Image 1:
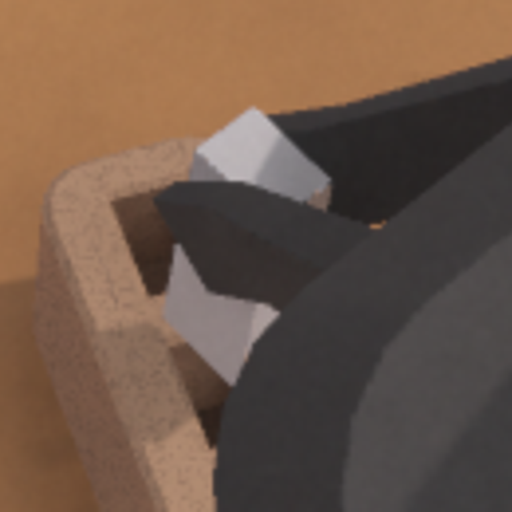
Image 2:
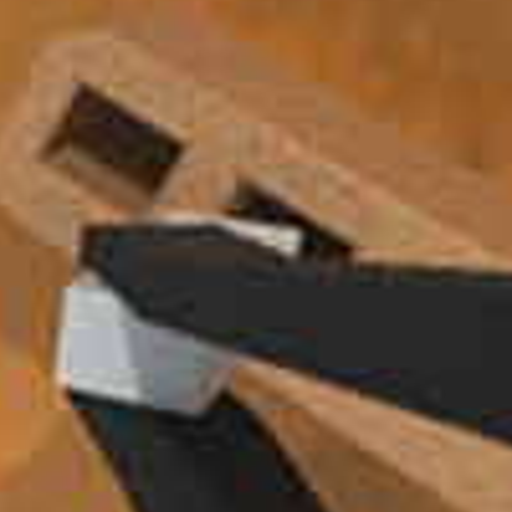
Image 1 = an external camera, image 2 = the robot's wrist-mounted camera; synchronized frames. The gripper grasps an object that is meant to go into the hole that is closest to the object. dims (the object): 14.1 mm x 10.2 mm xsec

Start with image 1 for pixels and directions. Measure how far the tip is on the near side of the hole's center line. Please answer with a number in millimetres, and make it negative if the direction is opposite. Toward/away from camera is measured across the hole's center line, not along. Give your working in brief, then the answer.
Image 1: tip at (227, 333), hole at (231, 382)
Image 2: tip at (232, 262), hole at (270, 255)
Let g be the gap along the axis, d the offset away from image 1's camera, and s the offset to the right in image 1
s ≈ -1.4 mm
In image 1 it looks 6.2 mm out along the axis: 0.5 g + 0.87 d = 6.2
In image 2 it looks -2.5 mm across the axis (down is positive): -0.96 d + 0.27 s = -2.5
Solving: g = 8.6 mm, d = 2.2 mm
Answer: -2.2

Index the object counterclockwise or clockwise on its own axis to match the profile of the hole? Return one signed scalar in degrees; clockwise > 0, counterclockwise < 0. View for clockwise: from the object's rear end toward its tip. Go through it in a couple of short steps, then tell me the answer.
Across its tip, its midline runs from (190, 296) to (265, 370)
Matched to the hole, that would run from (209, 287) to (246, 379)
So it's rolled about 23° counterclockwise
Answer: +23
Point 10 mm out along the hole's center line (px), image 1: (237, 344)
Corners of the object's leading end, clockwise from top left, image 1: (162, 318), (218, 275), (293, 348), (237, 392)
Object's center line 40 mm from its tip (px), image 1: (263, 166)
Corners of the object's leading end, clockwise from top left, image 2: (178, 210), (300, 230), (286, 314), (167, 292)
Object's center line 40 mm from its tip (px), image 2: (131, 349)
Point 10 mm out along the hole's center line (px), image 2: (249, 275)
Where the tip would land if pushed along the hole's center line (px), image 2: (250, 245)
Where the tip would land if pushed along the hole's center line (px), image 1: (223, 366)
